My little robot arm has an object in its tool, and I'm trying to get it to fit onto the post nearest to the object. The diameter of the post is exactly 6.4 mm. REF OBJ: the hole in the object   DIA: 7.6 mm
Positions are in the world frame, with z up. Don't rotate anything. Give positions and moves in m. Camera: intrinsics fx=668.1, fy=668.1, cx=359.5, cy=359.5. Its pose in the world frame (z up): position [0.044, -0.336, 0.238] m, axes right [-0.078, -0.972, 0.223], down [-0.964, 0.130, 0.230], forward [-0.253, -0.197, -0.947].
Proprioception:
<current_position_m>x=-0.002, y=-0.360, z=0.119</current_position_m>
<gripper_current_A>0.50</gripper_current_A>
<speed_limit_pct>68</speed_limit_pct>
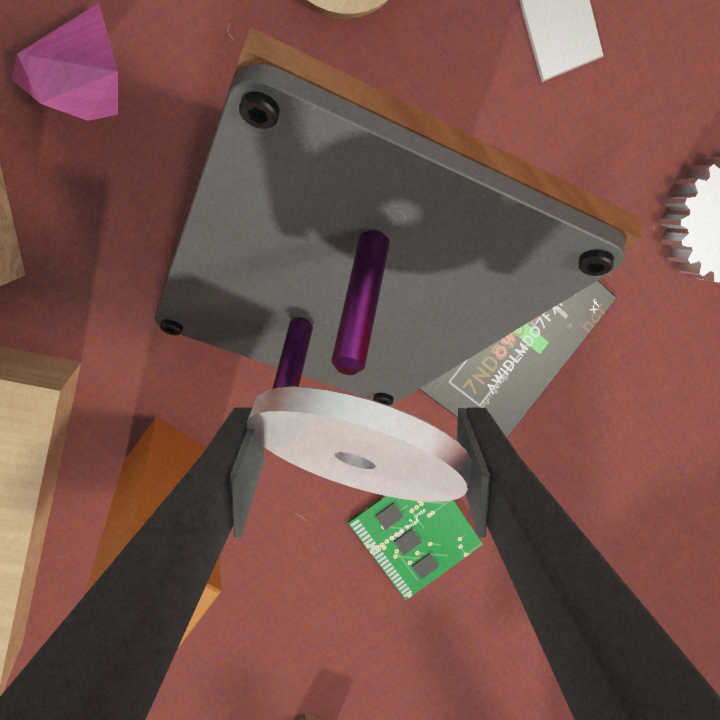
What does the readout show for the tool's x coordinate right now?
-0.002
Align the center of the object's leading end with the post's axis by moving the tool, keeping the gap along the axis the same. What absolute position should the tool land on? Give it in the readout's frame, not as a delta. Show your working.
Now at x=-0.002, y=-0.360, z=0.119
Move by x=0.001, y=0.005, z=-0.002
x: -0.002 + 0.001 = -0.001
y: -0.360 + 0.005 = -0.355
z: 0.119 - 0.002 = 0.117
Final answer: x=-0.001, y=-0.355, z=0.117
